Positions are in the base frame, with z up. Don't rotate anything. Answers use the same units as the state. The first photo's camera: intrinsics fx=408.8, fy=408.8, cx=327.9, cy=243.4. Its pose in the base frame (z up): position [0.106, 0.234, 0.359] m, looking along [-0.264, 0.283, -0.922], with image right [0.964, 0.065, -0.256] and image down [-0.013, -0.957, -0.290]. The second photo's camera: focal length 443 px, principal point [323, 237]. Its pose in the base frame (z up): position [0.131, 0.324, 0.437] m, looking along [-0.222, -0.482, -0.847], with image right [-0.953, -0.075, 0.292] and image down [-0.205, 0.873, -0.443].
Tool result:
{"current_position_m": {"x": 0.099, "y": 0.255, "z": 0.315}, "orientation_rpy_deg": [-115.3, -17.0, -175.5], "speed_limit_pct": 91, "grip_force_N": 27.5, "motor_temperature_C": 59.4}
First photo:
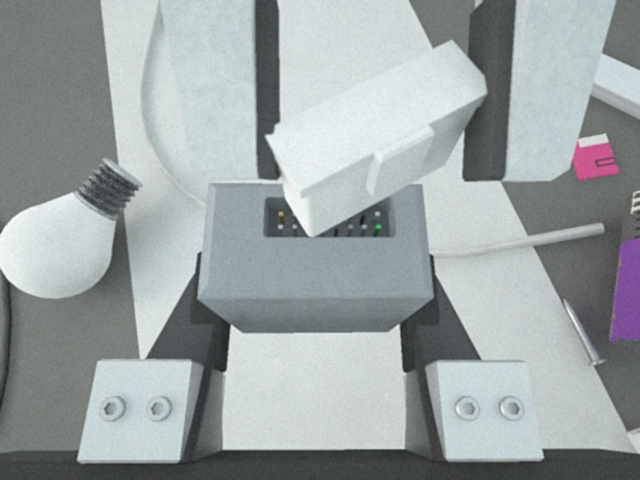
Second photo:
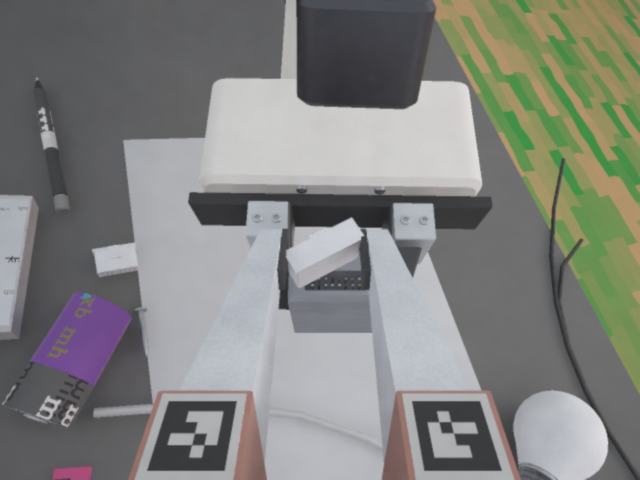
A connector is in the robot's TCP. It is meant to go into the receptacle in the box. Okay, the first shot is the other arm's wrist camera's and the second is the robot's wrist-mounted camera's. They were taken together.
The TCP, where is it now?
{"x": 0.099, "y": 0.255, "z": 0.315}
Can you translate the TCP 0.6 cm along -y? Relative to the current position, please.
{"x": 0.000, "y": -0.006, "z": 0.000}
